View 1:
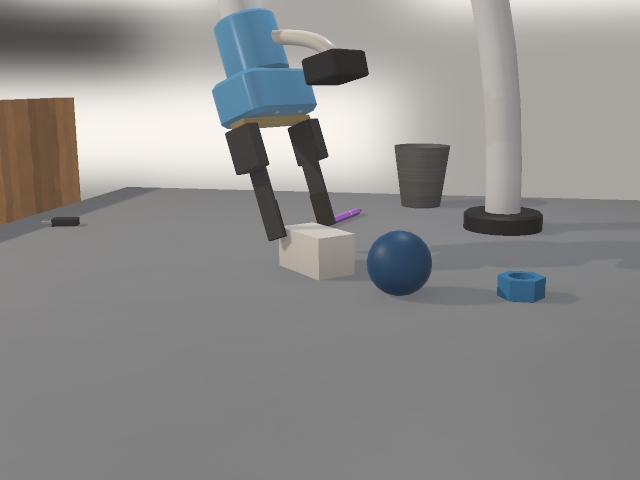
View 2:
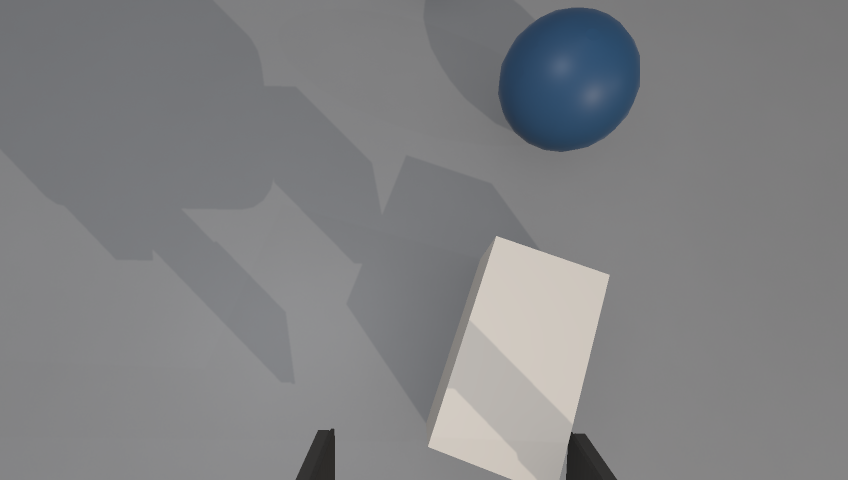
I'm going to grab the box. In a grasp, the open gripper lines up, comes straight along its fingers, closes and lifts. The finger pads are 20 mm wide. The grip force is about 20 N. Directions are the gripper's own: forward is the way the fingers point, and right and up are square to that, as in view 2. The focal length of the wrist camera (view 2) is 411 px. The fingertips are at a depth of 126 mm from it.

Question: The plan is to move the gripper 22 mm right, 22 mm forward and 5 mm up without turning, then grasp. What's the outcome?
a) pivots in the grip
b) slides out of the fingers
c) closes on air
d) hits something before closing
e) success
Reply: e

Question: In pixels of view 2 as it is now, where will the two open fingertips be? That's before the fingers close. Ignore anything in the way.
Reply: (409, 407) and (606, 410)
